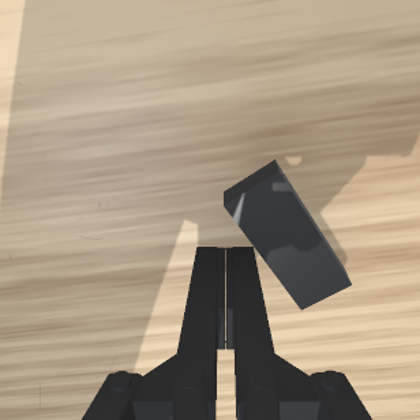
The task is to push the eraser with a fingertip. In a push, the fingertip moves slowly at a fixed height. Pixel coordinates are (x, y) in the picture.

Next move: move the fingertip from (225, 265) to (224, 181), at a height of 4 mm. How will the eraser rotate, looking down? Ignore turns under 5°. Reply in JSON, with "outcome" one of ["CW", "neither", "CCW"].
{"outcome": "CW"}
